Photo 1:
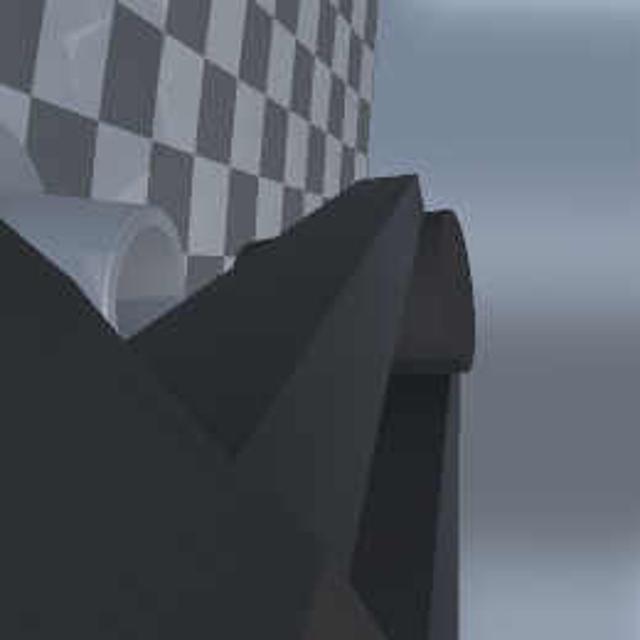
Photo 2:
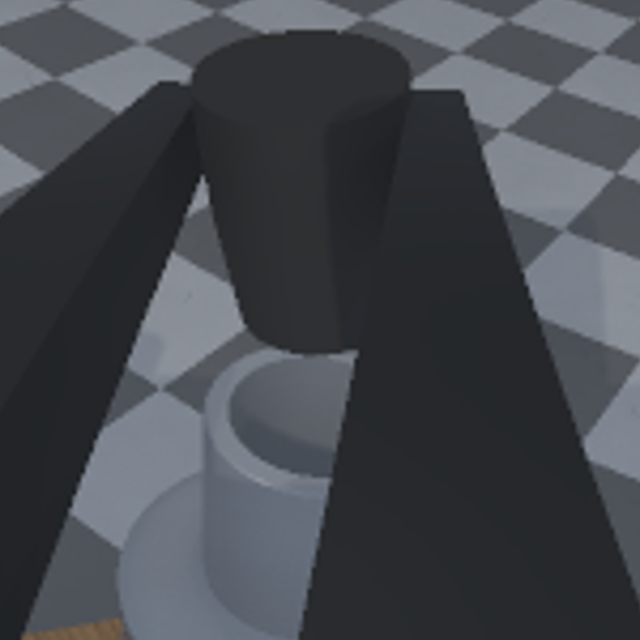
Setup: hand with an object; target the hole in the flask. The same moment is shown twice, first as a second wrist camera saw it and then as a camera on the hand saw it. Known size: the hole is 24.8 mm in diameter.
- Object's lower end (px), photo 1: (257, 304)
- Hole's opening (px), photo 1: (149, 296)
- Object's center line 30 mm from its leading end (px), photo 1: (434, 293)
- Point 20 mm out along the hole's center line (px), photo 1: (257, 309)
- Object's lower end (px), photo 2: (320, 305)
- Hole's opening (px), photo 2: (317, 414)
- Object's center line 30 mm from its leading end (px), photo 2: (302, 104)
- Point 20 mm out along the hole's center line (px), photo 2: (327, 307)
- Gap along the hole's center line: 20.1 mm
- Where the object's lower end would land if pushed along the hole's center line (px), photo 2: (310, 413)
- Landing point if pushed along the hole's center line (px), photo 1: (148, 292)

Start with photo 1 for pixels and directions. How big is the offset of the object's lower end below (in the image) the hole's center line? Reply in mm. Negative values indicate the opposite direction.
-0.8

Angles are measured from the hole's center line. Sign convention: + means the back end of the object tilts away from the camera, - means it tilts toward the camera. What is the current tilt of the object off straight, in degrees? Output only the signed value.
-4

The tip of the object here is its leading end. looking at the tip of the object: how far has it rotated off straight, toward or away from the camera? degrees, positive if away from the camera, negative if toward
+4°

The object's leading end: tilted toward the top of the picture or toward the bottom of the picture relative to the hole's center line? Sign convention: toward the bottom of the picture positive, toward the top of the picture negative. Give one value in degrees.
8

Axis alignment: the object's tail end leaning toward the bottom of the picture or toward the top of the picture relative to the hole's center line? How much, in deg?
Up, 8 degrees
